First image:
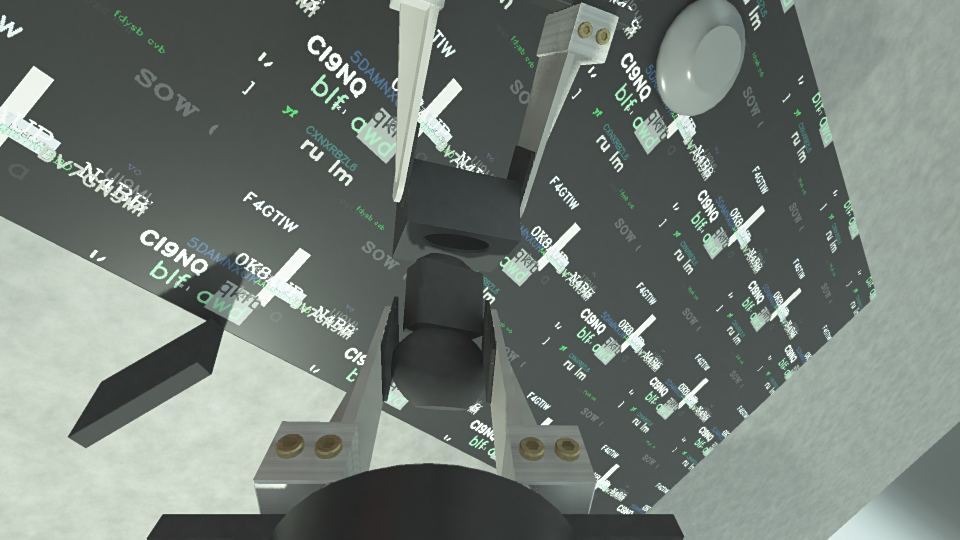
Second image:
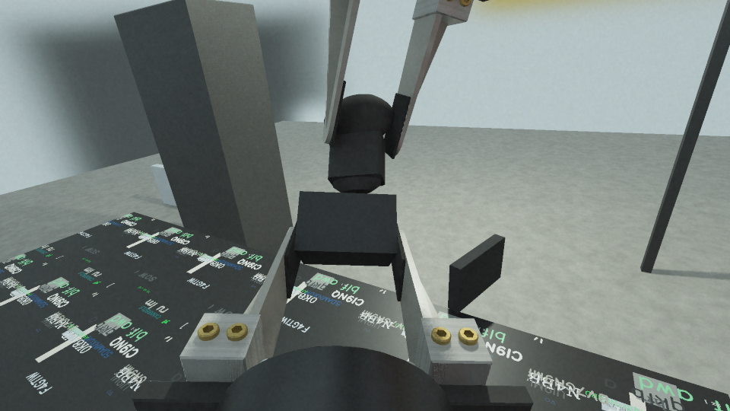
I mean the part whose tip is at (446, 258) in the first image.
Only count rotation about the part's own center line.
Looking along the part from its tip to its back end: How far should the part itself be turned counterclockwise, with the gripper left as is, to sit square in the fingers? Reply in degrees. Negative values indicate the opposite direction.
-30
